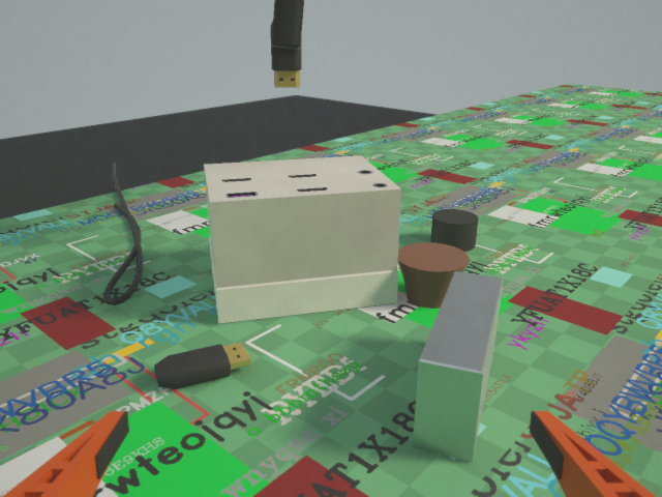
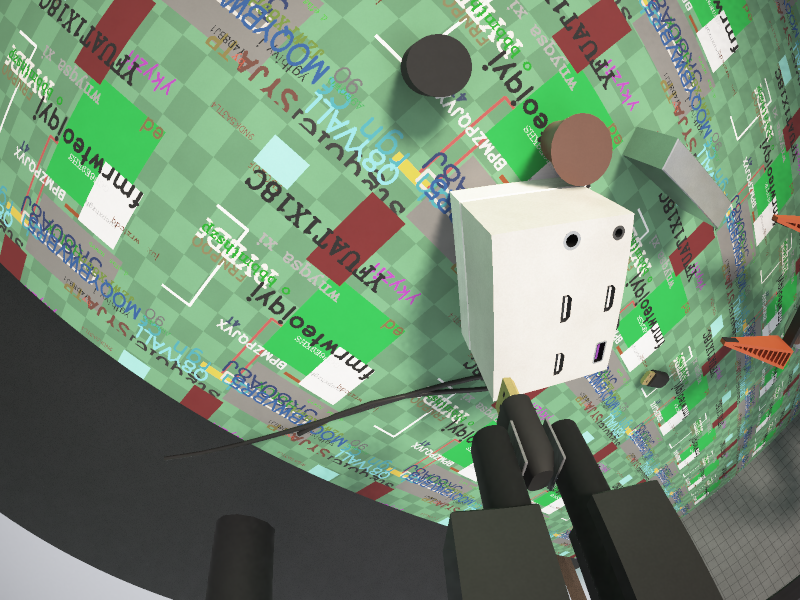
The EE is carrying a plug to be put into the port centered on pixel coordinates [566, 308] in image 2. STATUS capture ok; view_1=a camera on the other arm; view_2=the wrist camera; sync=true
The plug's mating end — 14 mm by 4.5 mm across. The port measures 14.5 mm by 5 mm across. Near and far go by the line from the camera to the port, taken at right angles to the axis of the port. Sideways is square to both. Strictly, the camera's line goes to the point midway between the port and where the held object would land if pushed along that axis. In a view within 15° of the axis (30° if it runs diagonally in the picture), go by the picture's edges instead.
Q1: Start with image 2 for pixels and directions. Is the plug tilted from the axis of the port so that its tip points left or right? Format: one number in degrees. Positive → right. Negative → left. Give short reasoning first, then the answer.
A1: Tip at (504, 391)
30 mm back along its center line: (532, 461)
If it were straight, that would be at (536, 460)
The difference has a component of 3.4 px left
At about 3.38 px/mm, that's 3.4 / 3.38 = 1.0 mm
Its rear end leans asin(1.0 / 30) = 2° that way, so its tip points right
Final answer: +2
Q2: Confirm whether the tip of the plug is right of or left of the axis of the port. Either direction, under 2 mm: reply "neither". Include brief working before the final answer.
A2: Tip at (504, 391), port at (566, 308)
Gap along the axis ≈ 38.3 mm
Pushed straight in, it lands at (473, 328)
Its miss has a component of 87.6 px left
Scale that way ≈ 2.3 px/mm
Offset = 87.6 / 2.3 = 38.1 mm
Final answer: Left
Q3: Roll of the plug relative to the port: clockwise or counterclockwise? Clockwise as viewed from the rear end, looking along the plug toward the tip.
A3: Clockwise
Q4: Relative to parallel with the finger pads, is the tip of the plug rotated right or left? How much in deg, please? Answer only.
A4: Left, 4°
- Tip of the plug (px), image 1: (287, 87)
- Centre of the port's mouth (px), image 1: (302, 176)
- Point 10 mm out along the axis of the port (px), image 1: (302, 156)
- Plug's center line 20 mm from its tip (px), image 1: (286, 48)
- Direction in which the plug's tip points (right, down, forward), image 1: [0.00, 0.94, 0.35]
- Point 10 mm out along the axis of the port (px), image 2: (576, 321)
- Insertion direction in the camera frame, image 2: [-0.13, -0.51, 0.85]
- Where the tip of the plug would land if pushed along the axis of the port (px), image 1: (288, 155)
